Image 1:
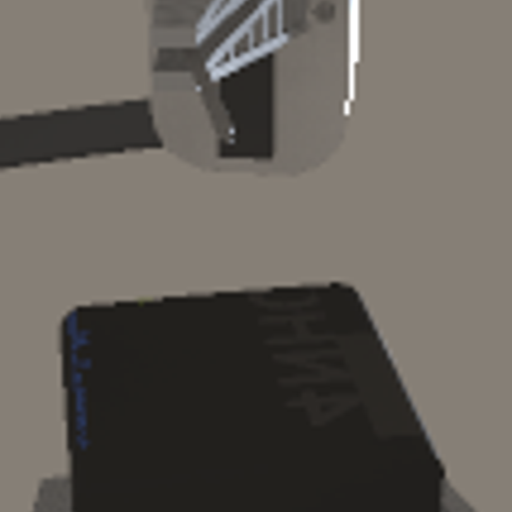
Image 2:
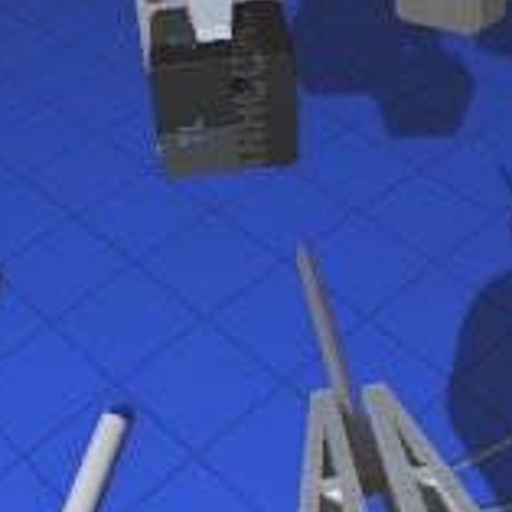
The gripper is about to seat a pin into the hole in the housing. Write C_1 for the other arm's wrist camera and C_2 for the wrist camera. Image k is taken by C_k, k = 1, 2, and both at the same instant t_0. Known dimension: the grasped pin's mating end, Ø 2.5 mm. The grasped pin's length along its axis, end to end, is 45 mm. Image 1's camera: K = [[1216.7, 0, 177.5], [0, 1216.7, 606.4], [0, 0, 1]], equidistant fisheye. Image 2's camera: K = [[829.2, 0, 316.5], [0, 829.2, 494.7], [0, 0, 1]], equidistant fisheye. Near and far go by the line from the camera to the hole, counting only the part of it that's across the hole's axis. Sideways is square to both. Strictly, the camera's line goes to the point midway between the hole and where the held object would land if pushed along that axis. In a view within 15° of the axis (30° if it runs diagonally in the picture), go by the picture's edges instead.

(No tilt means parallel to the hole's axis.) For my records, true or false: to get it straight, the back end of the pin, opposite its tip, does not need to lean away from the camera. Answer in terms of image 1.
False
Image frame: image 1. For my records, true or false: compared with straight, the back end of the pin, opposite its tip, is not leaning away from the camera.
True
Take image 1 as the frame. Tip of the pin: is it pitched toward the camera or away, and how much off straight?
Away, 4°
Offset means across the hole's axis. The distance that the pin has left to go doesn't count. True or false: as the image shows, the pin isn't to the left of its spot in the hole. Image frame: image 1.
True
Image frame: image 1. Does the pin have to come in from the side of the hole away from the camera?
No
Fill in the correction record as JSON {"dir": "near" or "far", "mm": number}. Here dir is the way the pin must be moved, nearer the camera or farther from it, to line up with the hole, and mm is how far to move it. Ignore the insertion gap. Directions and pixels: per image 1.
{"dir": "far", "mm": 4.5}
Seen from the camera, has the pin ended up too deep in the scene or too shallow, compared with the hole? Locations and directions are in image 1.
Too shallow
